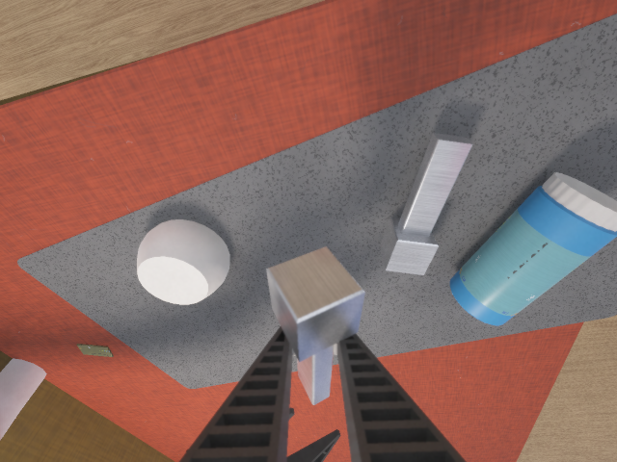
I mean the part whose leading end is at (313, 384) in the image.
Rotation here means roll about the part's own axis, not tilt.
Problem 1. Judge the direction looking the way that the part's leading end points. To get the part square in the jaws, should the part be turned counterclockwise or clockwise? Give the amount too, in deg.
clockwise, 27 deg

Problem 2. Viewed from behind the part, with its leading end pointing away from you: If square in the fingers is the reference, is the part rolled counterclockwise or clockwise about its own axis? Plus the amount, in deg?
counterclockwise, 27 deg

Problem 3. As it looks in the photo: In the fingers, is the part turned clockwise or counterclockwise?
counterclockwise
